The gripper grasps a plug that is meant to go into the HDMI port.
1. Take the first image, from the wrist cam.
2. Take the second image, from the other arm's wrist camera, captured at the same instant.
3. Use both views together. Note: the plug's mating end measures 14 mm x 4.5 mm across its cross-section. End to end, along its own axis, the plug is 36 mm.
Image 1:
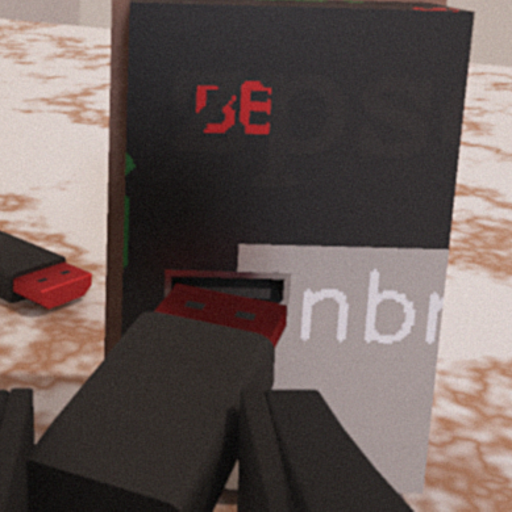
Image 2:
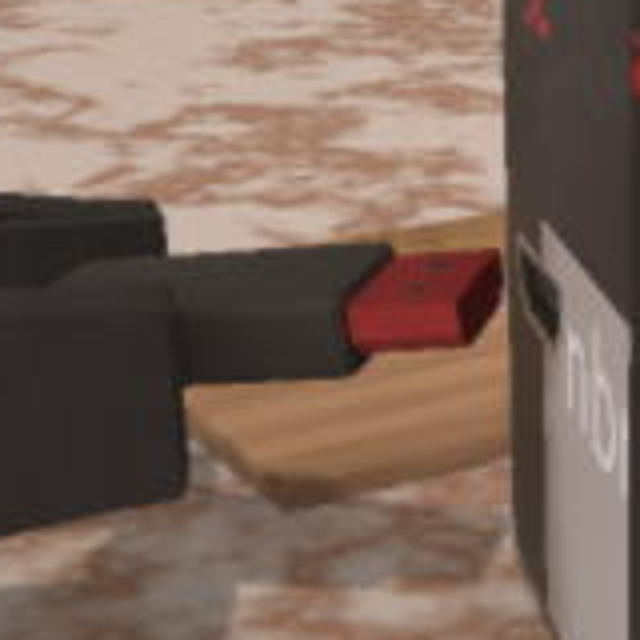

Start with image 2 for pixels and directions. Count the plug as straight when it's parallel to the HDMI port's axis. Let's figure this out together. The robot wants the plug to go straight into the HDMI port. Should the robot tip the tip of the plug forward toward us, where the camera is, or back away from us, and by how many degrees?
Back away from us, 25 degrees.
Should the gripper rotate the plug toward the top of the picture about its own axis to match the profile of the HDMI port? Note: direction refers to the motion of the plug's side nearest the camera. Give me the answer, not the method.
No
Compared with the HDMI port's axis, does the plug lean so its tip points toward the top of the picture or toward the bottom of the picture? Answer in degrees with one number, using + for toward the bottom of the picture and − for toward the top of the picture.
1
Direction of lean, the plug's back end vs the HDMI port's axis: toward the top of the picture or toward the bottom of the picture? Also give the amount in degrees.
Up, 1°
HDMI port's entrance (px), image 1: [227, 295]
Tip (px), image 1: [231, 309]
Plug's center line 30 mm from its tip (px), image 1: [128, 469]
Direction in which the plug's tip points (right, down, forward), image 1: [0.41, -0.29, 0.87]
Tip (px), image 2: [484, 300]
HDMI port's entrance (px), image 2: [539, 297]
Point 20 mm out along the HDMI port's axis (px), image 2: [284, 316]
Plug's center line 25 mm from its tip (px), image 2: [186, 317]
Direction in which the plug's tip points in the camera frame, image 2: [0.99, -0.04, -0.16]
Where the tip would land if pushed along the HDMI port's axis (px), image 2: [539, 296]
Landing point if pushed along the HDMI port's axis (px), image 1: [227, 294]
